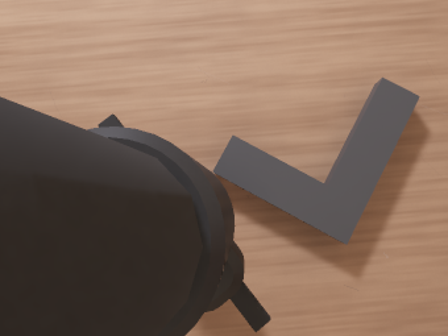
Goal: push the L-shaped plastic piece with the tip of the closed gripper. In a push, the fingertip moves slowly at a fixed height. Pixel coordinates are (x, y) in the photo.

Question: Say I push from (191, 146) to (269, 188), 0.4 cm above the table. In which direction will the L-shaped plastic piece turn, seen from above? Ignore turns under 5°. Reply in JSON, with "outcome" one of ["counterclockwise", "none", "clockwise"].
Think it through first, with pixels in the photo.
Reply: In the photo, it goes mostly right.
The center of mass is at (325, 167).
The push's line passes below the center of mass.
Pushing right, below the center of mass, turns it counterclockwise.
Answer: {"outcome": "counterclockwise"}
